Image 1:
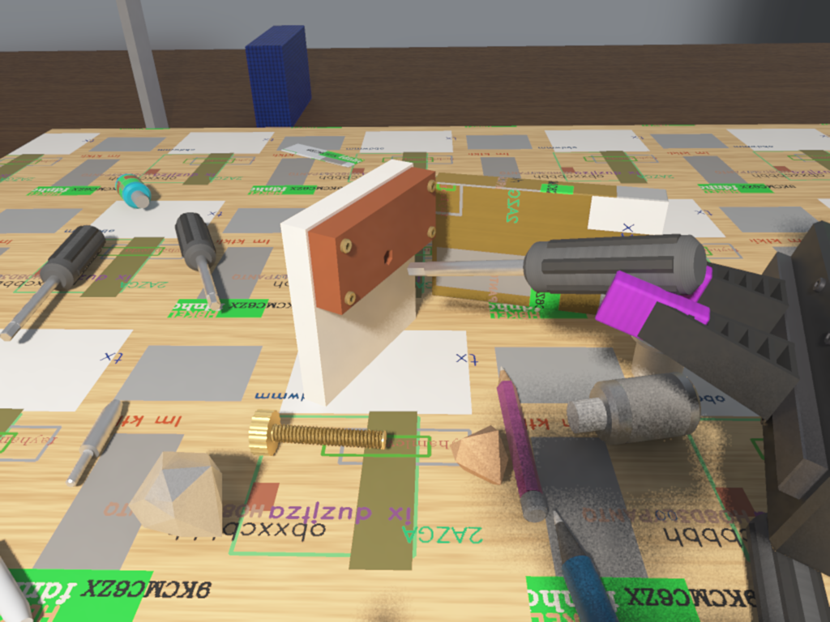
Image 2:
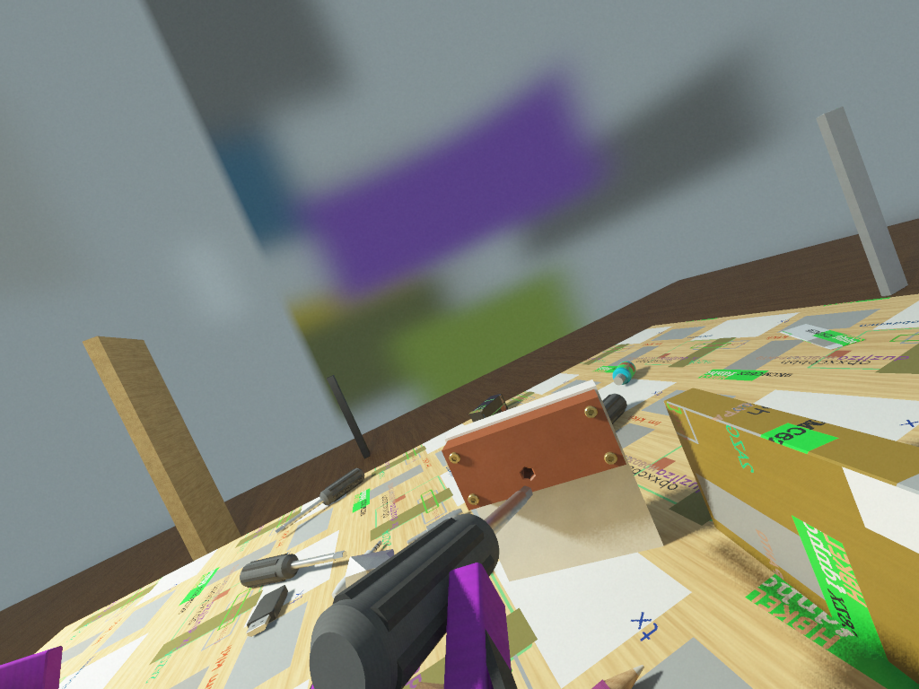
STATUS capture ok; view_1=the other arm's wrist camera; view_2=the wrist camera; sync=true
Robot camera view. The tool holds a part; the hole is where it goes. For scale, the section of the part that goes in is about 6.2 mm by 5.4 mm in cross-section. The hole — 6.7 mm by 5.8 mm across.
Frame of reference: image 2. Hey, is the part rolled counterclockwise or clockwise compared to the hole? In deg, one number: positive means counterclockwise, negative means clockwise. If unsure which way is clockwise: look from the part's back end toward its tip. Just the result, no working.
-2
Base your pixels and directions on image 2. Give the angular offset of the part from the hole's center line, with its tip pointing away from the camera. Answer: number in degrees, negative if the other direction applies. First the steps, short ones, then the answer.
Tip at [526, 492]
50 mm back along its center line: [486, 530]
If it were straight, that would be at [520, 572]
The difference has a component of 29.3 px toward the camera
At about 2.62 px/mm, that's 29.3 / 2.62 = 11.2 mm
Its back end leans asin(11.2 / 50) = 13° that way, so its tip points away from the camera
Answer: 13
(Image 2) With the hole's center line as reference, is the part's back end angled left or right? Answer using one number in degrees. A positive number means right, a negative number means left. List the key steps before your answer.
Tip at [526, 492]
50 mm back along its center line: [486, 530]
If it were straight, that would be at [520, 572]
The difference has a component of 37.4 px left
At about 2.98 px/mm, that's 37.4 / 2.98 = 12.6 mm
Its back end leans asin(12.6 / 50) = 15° that way, so its tip points right
Answer: -15
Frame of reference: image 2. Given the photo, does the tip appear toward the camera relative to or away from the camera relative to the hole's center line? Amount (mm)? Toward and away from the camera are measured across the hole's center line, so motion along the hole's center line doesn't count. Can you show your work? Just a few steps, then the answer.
Image 2: tip at [526, 492], hole at [527, 473]
Image 1: tip at [411, 269], hole at [388, 257]
Let g be the gap along the axis, d the offset away from image 2's camera, and s the offset to the right in image 2
s ≈ 0.3 mm
In image 2 it looks 8.1 mm out along the axis: 0.47 g + 0.88 d = 8.1
In image 1 it looks 11.0 mm out along the axis: 0.88 g + 0.04 d + 0.47 s = 11.0
Solving: g = 12.2 mm, d = 2.7 mm
Answer: away, 2.7 mm
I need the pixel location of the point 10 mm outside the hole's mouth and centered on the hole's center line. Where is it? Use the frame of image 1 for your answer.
[407, 262]
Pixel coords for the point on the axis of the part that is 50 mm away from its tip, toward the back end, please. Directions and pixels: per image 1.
[508, 267]
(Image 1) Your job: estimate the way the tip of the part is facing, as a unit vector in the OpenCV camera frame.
[-0.76, -0.03, 0.65]
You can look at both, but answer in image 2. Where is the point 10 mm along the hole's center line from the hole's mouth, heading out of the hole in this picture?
[526, 484]
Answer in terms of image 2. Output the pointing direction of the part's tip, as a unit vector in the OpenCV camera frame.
[0.44, 0.09, 0.89]
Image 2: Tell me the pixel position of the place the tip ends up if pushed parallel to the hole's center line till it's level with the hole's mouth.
[527, 478]
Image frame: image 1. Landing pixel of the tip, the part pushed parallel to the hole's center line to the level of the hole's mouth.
[387, 263]
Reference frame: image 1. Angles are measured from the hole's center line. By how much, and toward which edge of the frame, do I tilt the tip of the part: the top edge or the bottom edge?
12° toward the top edge
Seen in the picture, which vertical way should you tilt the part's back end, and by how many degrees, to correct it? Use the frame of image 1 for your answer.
Down, 12°
